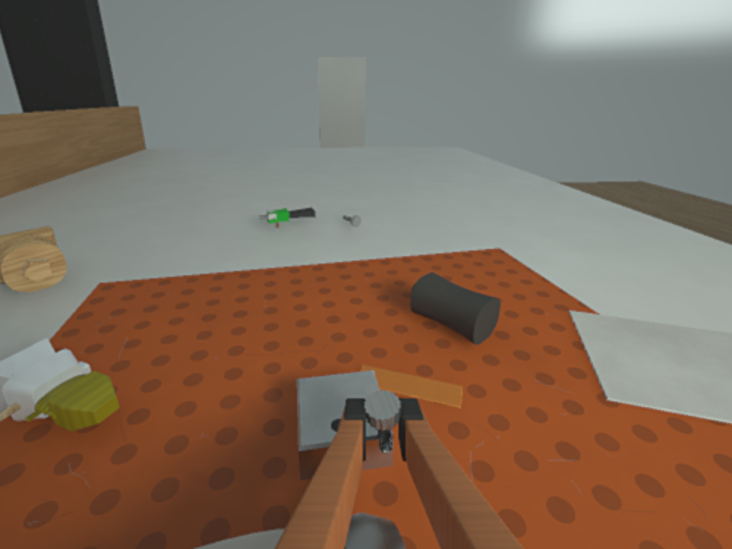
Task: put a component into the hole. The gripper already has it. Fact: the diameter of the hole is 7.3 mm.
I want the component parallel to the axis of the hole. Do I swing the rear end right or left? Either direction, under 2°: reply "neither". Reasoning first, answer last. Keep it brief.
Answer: Tip at (385, 447)
20 mm back along its center line: (383, 414)
If it were straight, that would be at (387, 410)
The difference has a component of 4.3 px left
At about 2.47 px/mm, that's 4.3 / 2.47 = 1.7 mm
Its rear end leans asin(1.7 / 20) = 5° that way, so its tip points right
So: right
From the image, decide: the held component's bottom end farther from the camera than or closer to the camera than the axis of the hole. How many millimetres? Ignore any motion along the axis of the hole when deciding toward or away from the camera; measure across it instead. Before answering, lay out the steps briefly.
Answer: Tip at (385, 447), hole at (338, 425)
Gap along the axis ≈ 0.5 mm
Pushed straight in, it lands at (385, 447)
Its miss has a component of 22.0 px closer to the camera
Scale that way ≈ 1.91 px/mm
Offset = 22.0 / 1.91 = 11.5 mm
So: 11.5 mm closer
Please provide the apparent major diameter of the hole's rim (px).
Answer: 16
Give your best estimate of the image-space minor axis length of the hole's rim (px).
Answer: 13
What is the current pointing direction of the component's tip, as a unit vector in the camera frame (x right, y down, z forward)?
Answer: [0.08, 0.90, 0.43]
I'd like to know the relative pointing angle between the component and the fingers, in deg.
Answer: 65
